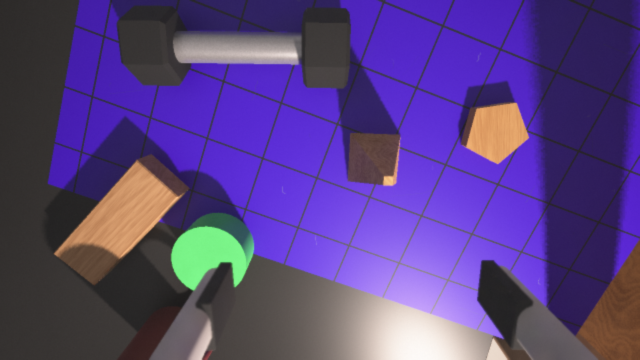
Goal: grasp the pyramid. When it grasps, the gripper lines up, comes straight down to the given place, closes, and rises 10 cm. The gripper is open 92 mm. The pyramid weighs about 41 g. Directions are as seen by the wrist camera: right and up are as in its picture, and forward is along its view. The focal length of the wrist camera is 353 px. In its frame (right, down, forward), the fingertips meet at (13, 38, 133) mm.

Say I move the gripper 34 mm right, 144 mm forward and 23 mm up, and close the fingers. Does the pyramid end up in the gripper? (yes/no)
no
